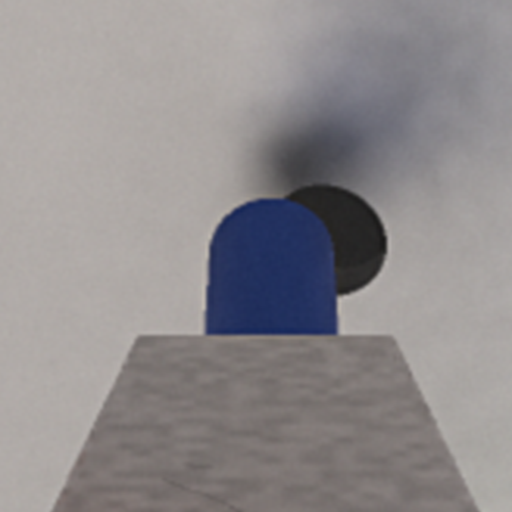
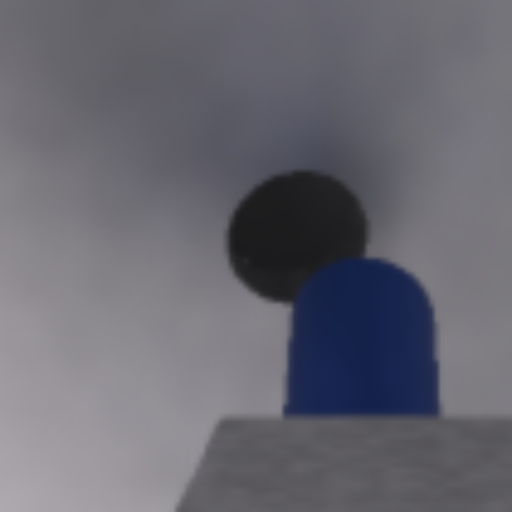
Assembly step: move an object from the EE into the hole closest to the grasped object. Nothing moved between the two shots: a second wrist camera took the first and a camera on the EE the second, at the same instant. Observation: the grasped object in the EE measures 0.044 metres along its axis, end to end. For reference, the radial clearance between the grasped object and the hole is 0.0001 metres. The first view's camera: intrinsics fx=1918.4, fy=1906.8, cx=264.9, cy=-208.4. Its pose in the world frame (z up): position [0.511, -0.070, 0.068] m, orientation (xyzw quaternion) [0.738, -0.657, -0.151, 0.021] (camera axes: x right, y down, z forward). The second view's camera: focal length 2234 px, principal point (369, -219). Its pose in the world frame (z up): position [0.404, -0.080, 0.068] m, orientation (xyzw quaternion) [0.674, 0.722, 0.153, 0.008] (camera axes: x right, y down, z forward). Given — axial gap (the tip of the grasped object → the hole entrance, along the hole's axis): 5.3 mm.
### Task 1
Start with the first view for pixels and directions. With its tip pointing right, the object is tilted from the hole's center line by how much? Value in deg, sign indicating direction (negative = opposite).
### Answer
-11

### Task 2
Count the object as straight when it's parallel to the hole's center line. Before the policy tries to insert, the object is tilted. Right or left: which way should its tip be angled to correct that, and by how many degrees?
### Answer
Right, 11 degrees

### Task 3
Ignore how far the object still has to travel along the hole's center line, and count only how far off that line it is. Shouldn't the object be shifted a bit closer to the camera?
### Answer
No

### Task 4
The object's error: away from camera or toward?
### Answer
Toward the camera.

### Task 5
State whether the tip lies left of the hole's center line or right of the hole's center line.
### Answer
left

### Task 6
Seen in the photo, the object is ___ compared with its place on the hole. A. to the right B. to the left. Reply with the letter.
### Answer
B
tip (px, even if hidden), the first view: (271, 246)
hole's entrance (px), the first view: (326, 240)
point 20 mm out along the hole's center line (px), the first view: (264, 411)
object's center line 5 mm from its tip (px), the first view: (271, 286)
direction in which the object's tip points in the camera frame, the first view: [0.00, -0.24, 0.97]
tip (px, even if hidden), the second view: (362, 313)
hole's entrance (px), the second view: (297, 237)
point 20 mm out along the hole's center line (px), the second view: (370, 427)
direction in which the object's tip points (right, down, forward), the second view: [0.00, -0.24, 0.97]
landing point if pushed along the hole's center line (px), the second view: (343, 268)
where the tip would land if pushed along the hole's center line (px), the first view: (287, 208)
